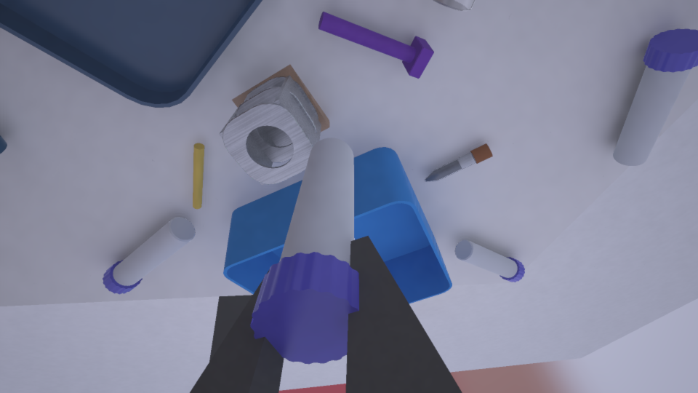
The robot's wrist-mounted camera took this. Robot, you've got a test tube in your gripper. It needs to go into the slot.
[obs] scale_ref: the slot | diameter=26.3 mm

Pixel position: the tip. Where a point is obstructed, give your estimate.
[331, 157]

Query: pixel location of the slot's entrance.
[270, 147]

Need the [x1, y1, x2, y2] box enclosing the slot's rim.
[245, 125, 293, 168]

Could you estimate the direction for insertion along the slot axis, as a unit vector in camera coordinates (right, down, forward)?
[-0.03, -0.58, 0.82]

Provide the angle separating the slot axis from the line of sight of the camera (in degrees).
29

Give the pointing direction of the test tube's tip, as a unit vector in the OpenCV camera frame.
[0.01, -0.51, 0.86]

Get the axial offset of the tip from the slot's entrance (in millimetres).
8.9

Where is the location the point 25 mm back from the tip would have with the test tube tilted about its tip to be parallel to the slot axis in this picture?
[330, 183]

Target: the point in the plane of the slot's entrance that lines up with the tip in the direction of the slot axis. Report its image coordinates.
[332, 150]

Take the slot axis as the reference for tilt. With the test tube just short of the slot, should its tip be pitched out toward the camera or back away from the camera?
Out toward the camera

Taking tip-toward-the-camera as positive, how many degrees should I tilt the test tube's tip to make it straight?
4 degrees

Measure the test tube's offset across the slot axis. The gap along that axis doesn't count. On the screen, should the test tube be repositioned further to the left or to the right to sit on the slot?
It should be repositioned further to the left.

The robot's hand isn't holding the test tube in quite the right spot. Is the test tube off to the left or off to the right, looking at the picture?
It's off to the right.

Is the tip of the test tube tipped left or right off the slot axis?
Right

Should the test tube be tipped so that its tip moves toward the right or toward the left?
Its tip should move toward the left.

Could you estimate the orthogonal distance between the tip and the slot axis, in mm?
34.5

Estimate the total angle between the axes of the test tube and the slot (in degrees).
5
